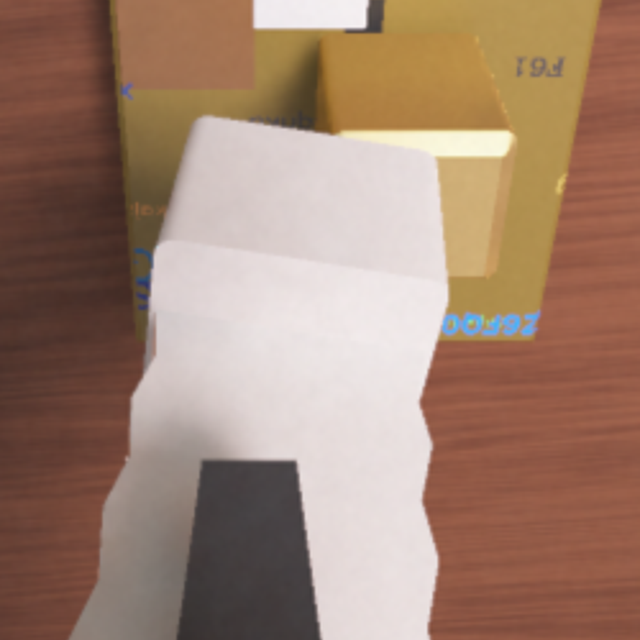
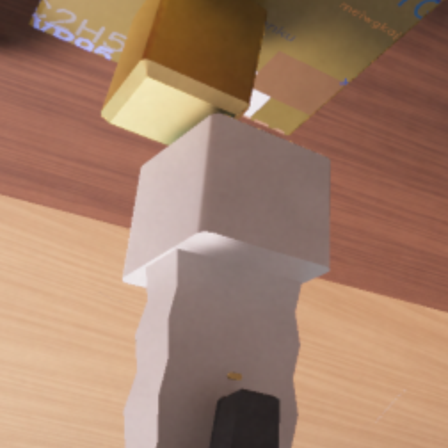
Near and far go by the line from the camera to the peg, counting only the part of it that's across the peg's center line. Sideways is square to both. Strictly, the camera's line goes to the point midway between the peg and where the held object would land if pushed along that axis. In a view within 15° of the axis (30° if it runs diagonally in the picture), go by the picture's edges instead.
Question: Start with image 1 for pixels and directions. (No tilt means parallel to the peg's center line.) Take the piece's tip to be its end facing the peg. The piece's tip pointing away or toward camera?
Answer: away
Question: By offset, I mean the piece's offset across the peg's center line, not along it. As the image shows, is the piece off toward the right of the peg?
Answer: No
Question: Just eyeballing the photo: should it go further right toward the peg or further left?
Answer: It should go further right.
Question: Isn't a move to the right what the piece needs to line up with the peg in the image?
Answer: Yes
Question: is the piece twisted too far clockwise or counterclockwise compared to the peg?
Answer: clockwise
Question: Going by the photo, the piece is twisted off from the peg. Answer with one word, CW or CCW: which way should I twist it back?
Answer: CCW
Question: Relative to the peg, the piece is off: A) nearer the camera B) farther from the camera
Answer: A
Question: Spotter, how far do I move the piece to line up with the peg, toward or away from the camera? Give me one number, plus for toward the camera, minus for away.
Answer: -3.2 mm
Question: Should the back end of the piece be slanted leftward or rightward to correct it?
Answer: It should be slanted rightward.
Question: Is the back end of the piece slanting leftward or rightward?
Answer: It slants leftward.
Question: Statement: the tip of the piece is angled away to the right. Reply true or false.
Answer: true
